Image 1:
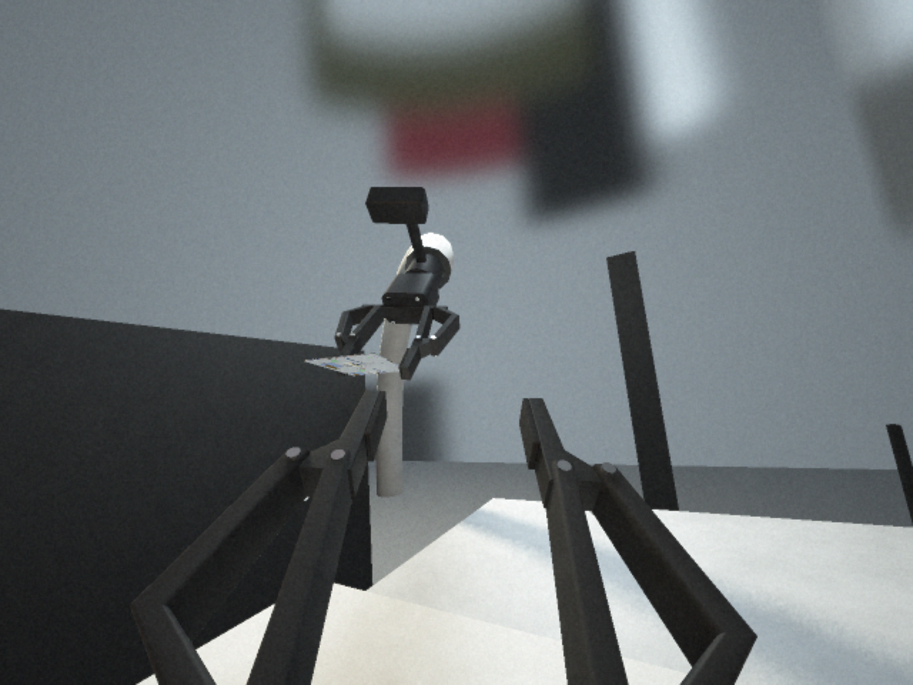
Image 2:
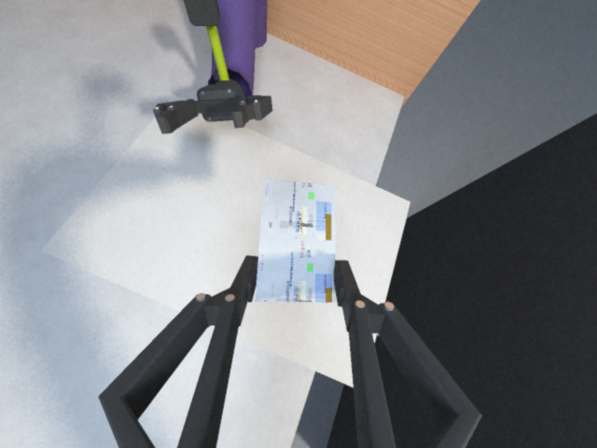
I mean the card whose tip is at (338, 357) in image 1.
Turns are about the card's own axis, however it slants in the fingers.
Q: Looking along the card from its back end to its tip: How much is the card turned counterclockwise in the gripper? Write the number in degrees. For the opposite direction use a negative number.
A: -8

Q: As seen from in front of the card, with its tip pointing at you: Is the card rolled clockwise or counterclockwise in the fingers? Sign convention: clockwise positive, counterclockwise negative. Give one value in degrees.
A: -8

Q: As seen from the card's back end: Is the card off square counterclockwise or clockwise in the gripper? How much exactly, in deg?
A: 8° clockwise
